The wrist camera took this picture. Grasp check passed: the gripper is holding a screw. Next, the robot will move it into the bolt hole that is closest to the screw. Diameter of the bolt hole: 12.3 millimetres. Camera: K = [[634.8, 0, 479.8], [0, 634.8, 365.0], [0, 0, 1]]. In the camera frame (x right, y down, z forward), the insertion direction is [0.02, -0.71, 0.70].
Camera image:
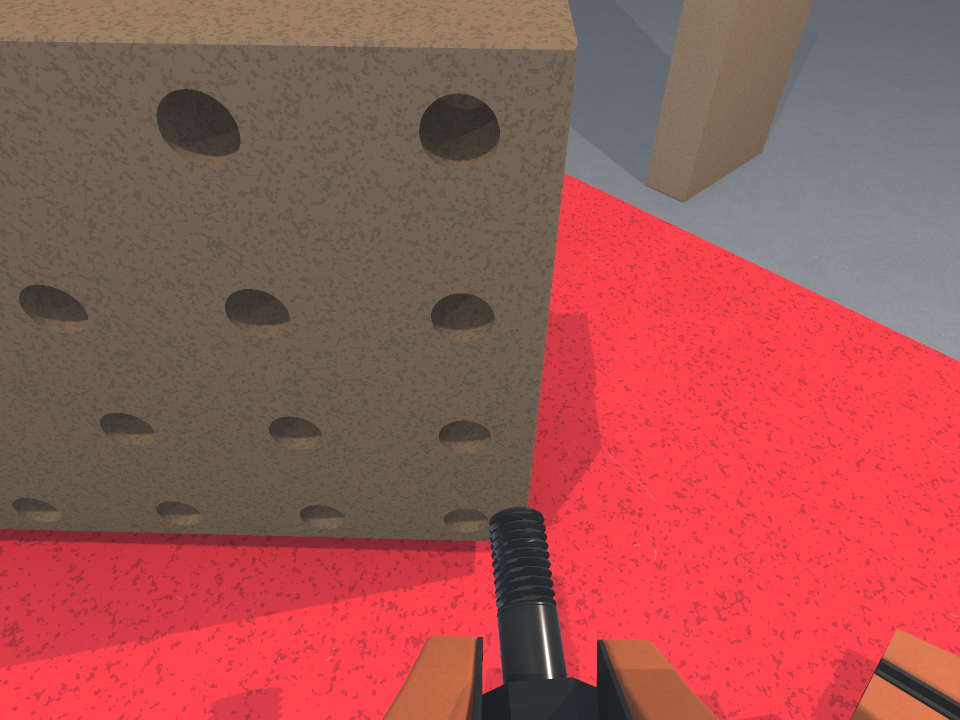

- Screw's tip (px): (516, 518)
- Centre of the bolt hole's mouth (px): (464, 437)
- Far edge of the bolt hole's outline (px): (465, 453)
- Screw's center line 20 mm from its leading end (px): (527, 615)
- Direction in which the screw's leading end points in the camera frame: [-0.07, -0.78, 0.62]
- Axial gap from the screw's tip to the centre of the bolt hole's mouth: 21.3 mm
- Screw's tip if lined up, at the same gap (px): (460, 516)
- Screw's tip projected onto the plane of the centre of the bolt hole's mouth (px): (514, 438)

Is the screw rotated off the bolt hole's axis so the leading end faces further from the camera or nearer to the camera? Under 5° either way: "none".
Nearer

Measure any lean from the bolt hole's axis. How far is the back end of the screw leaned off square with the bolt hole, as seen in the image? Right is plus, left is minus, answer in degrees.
6°

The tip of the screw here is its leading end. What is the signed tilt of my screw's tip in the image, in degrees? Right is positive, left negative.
-6°

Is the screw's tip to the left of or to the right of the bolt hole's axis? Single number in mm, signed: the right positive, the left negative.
+11.7

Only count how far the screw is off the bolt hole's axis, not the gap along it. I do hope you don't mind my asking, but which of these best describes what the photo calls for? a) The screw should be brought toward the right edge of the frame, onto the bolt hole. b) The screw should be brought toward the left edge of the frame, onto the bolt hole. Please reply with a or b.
b

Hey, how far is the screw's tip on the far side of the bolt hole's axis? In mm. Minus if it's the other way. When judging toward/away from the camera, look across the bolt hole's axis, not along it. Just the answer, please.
+0.2
